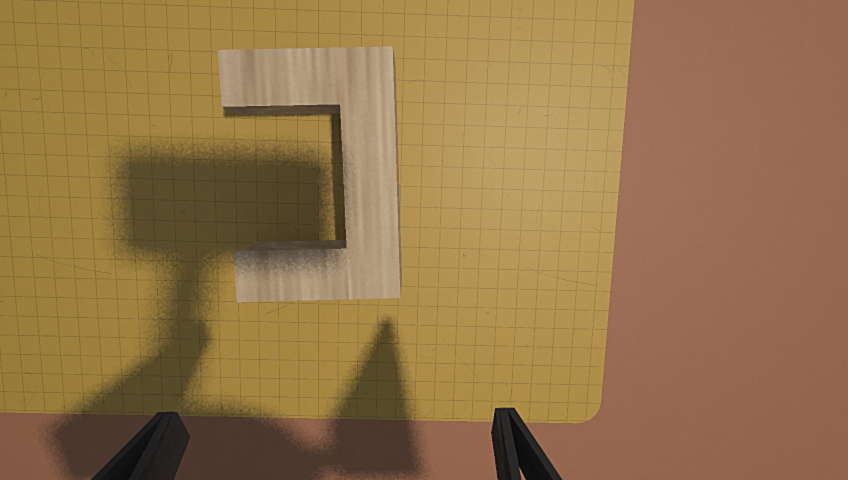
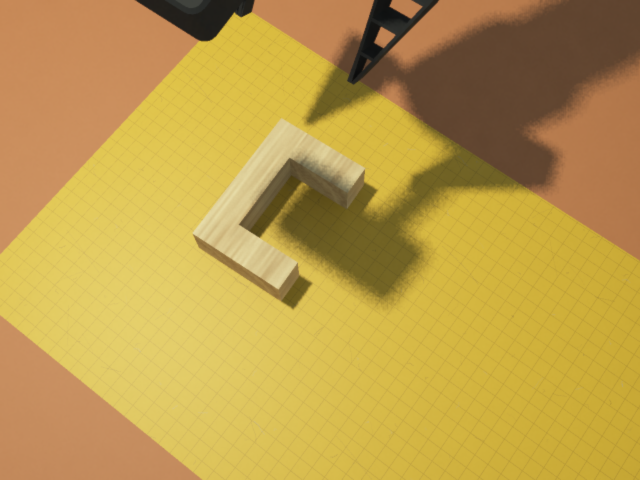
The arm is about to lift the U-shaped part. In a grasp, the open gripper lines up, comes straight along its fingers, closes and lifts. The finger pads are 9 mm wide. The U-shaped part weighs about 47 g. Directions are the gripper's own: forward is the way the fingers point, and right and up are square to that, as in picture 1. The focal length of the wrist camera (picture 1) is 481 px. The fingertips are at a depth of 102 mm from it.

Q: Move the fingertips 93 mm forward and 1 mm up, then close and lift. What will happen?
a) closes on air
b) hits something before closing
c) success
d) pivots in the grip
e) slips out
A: c
